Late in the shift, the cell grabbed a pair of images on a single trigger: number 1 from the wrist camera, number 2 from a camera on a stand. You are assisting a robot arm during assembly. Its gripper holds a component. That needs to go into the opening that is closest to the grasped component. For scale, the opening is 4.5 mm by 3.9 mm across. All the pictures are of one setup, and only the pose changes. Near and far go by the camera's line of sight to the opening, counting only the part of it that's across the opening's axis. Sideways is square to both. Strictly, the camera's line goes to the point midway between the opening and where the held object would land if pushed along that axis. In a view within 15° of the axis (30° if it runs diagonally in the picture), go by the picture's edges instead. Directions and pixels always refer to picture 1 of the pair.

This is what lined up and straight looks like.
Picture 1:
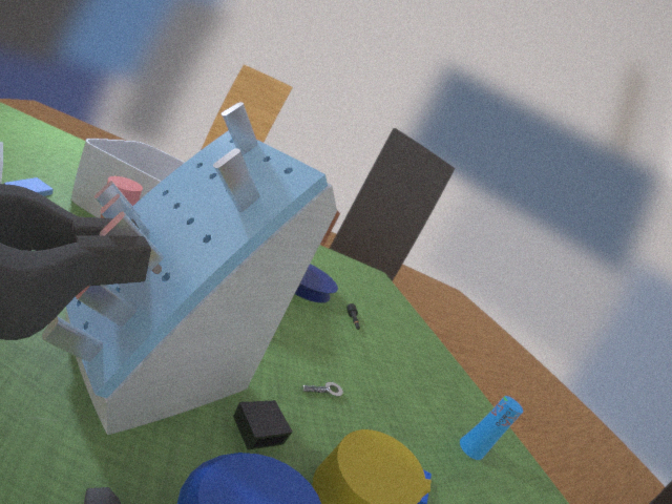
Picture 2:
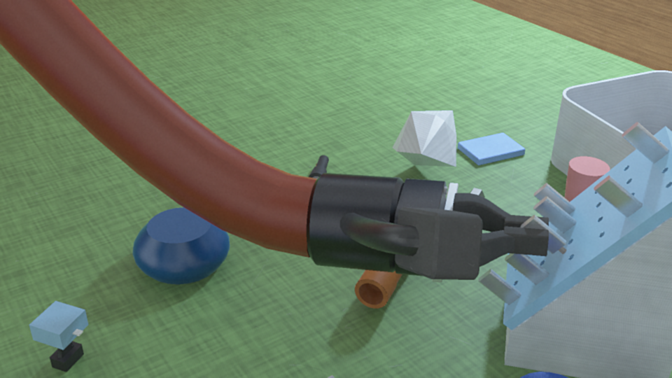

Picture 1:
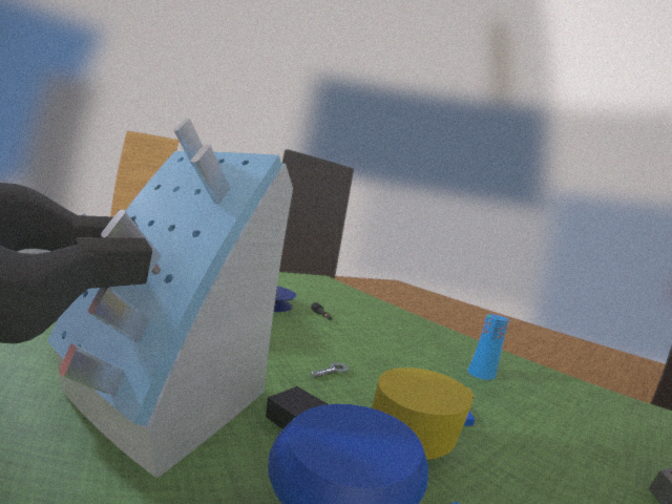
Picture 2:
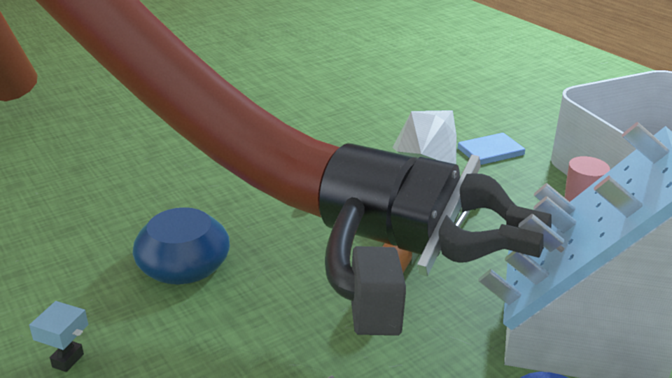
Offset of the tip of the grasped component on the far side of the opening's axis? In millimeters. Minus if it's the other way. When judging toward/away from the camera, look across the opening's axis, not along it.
1.0
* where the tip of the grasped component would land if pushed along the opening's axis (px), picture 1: (165, 279)
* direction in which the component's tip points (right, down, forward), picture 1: [0.09, 0.58, 0.81]

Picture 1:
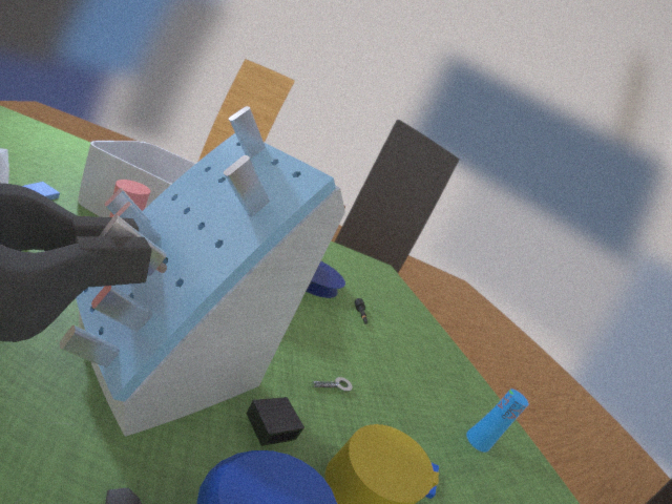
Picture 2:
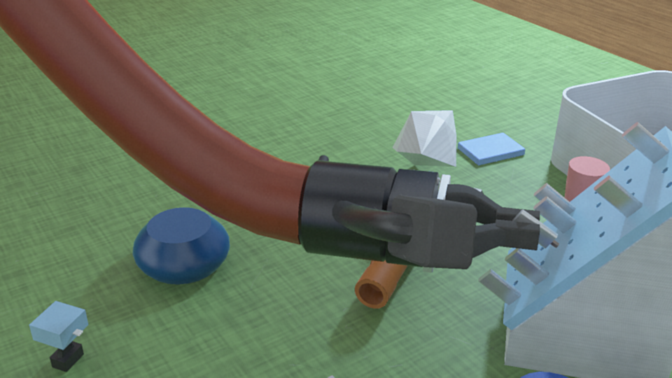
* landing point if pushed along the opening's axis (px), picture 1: (179, 282)
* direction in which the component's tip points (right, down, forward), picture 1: [0.29, 0.49, 0.82]

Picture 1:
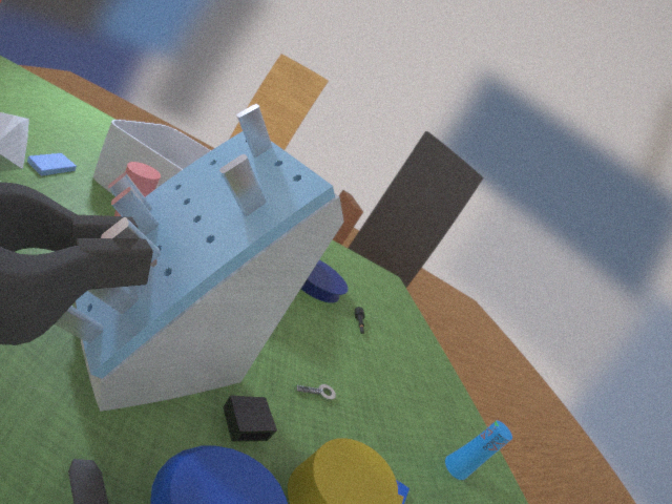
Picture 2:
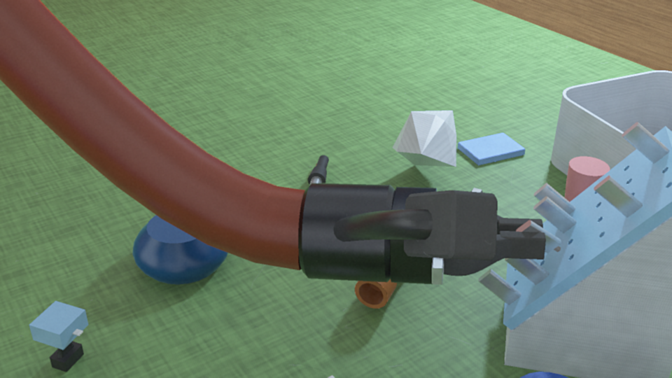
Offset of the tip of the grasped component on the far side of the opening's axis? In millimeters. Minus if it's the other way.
0.3
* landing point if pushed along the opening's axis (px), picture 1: (165, 273)
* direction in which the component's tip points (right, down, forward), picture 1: [-0.08, 0.39, 0.92]

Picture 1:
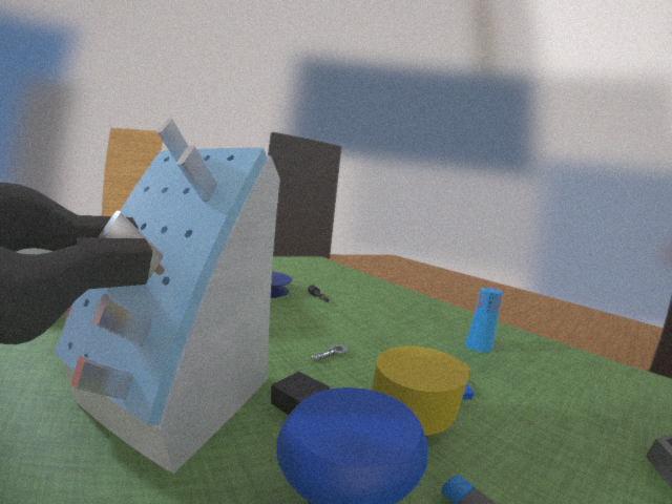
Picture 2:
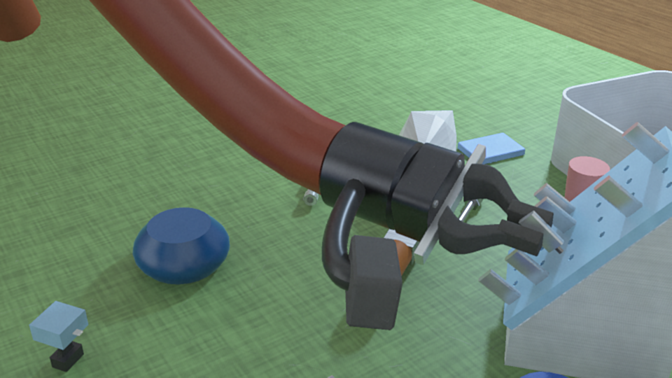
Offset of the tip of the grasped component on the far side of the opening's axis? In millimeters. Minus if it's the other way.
-4.2
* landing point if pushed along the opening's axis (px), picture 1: (173, 281)
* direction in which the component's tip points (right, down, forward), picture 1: [0.24, 0.57, 0.79]
